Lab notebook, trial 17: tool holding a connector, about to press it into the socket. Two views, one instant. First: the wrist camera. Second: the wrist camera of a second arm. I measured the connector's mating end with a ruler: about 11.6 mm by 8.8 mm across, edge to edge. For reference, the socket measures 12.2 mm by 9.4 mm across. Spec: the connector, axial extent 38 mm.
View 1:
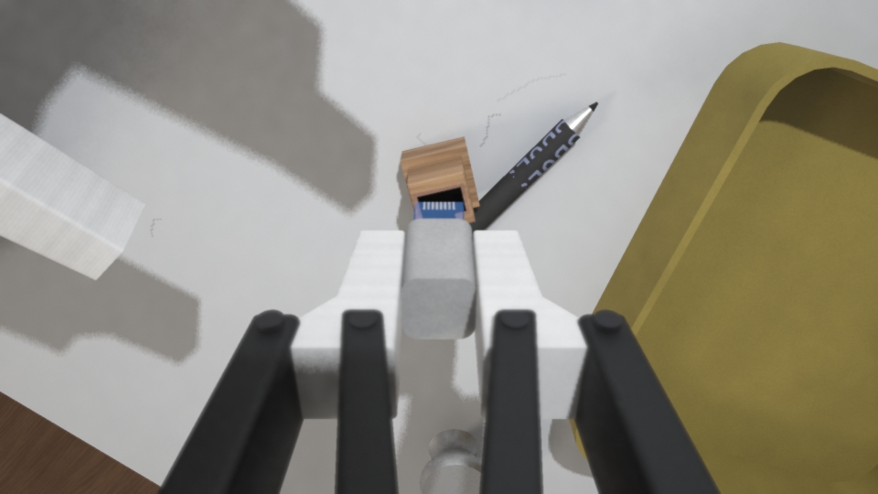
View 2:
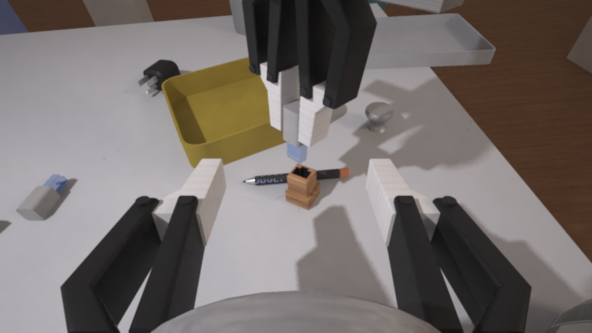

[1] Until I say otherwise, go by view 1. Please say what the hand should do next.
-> Swing the connector's back end 7° towards the camera, pivoting on its tip. Twist it 13° counterclockwise, as seen from its back end. Shift the connector 0.8 mm right and 4.5 mm away from the camera. Then slide it straight in.
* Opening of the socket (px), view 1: (441, 204)
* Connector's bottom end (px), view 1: (439, 213)
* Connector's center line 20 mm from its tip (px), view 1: (439, 258)
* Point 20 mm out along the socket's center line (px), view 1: (443, 233)
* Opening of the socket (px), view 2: (301, 172)
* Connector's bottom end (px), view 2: (296, 158)
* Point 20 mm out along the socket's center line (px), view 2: (300, 151)
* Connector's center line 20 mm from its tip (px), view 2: (297, 132)
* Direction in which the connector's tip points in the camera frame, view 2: [-0.03, 0.77, 0.64]
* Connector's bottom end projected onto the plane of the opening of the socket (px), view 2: (298, 176)
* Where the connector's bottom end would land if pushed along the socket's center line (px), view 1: (438, 188)
